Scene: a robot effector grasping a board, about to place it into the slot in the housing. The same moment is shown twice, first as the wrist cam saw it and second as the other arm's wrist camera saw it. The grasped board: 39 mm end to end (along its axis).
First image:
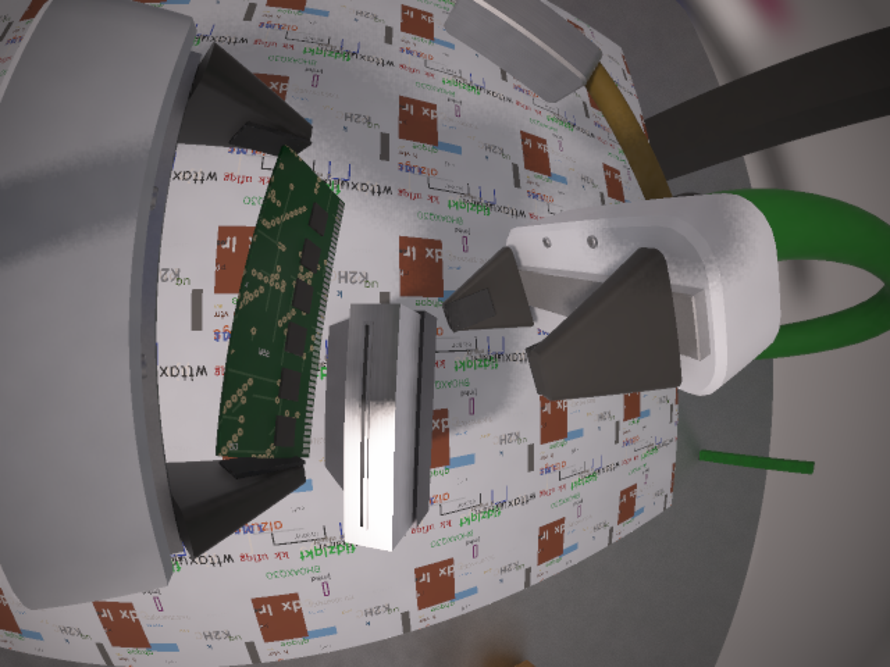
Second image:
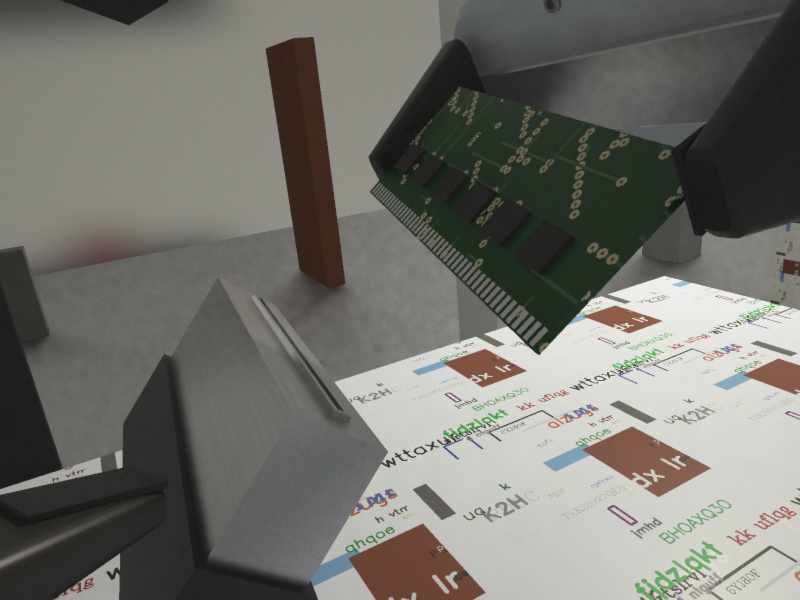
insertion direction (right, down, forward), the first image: [0.19, 0.09, 0.98]

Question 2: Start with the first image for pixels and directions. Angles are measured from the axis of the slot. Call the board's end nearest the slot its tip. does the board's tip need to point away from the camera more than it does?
yes

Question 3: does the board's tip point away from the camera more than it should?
no

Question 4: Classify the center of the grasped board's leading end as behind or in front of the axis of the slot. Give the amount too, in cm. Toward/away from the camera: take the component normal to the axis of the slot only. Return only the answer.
in front, 0.56 cm

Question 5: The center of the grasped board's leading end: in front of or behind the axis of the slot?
in front
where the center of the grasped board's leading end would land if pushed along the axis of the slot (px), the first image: (367, 331)
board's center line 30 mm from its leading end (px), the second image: (521, 145)
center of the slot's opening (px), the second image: (291, 340)
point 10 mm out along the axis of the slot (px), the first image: (353, 433)
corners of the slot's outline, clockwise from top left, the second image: (258, 298), (263, 300), (342, 408), (334, 405)
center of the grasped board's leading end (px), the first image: (322, 319)
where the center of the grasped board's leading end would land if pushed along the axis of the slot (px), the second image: (336, 404)

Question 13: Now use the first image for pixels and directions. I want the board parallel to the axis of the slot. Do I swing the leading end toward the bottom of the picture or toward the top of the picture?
up

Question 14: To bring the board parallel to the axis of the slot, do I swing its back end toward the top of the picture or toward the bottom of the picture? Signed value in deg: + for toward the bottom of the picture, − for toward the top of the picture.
+10.5

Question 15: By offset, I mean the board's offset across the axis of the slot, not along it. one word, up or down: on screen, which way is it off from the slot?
up

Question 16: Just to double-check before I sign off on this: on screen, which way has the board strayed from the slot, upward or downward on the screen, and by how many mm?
Upward, 43.3 mm
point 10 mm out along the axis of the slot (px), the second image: (308, 311)
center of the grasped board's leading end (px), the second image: (428, 249)
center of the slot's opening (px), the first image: (362, 430)
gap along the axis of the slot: 4.05 cm

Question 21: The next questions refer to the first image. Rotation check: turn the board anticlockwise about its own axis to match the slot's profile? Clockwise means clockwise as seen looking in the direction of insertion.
no

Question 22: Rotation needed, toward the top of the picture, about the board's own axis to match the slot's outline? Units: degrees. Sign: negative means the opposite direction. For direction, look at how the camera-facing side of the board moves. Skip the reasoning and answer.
-1.5
